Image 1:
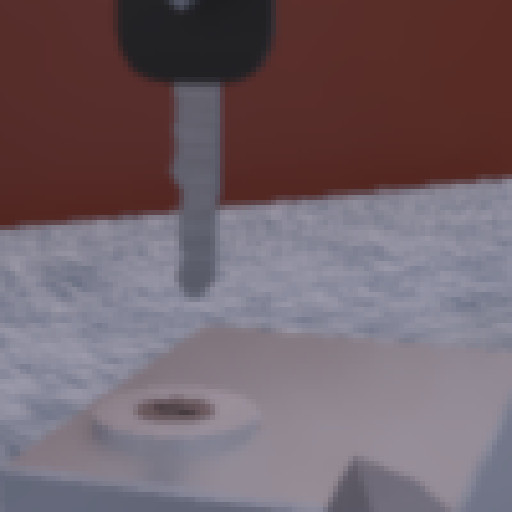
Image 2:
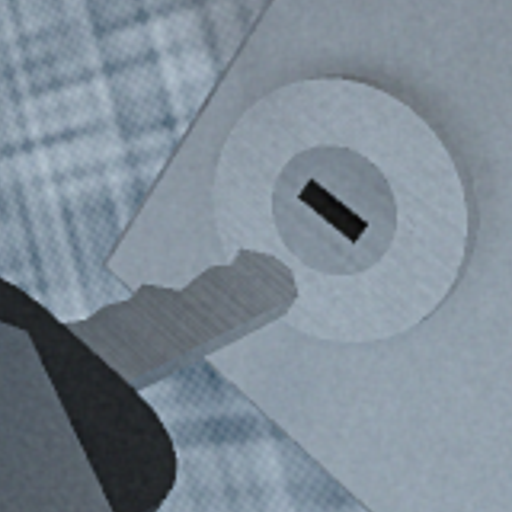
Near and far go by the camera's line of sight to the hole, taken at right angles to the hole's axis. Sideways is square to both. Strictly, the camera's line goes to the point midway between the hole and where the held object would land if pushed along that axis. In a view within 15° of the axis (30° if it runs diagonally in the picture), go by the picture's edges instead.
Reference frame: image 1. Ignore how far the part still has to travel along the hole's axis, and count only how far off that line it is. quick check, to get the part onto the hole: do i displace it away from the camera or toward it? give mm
away from the camera, 1.2 mm

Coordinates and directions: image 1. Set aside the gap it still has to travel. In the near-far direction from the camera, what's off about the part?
It's too near the camera.

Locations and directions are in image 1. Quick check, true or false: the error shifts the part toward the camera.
True

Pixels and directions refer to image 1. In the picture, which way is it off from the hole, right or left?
right
